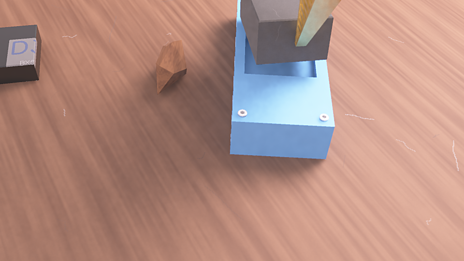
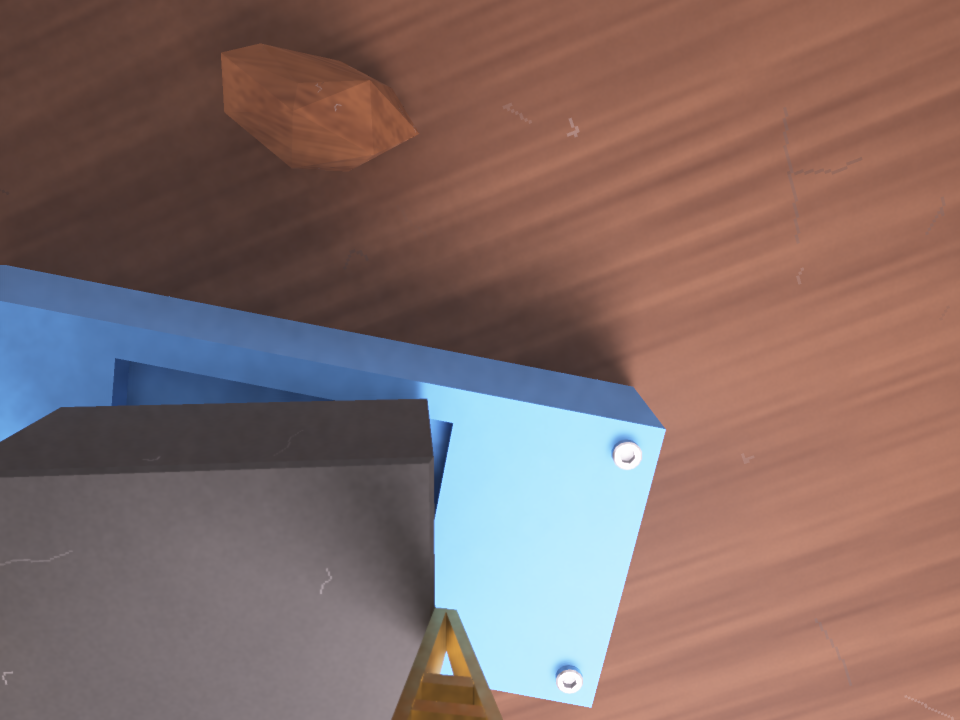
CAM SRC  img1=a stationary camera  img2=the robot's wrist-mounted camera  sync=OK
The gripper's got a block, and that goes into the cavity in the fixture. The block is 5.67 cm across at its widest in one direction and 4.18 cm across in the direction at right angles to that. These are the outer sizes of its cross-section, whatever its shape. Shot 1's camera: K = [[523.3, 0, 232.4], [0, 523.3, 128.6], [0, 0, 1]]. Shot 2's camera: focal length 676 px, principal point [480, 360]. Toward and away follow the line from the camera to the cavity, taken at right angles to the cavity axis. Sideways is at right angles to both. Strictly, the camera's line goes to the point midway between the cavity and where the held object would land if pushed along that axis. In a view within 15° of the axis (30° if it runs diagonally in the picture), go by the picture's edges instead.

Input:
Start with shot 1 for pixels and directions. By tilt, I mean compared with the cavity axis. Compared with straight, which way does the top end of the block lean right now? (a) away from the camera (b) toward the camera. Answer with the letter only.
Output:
a

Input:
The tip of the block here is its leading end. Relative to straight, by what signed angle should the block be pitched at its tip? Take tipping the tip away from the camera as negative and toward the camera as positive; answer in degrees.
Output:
-7°

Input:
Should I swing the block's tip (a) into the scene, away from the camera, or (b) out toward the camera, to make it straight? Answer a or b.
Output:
a

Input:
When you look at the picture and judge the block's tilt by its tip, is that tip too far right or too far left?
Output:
The tip is too far right.

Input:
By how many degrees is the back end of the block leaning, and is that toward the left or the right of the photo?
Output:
2°, toward the left.

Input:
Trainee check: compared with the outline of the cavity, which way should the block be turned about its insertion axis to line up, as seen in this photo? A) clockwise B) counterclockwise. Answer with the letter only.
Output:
A

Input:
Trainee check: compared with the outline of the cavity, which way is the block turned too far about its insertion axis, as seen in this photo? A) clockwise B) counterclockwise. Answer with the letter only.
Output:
B

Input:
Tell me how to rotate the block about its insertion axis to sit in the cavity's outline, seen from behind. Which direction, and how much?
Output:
Clockwise, 11 degrees
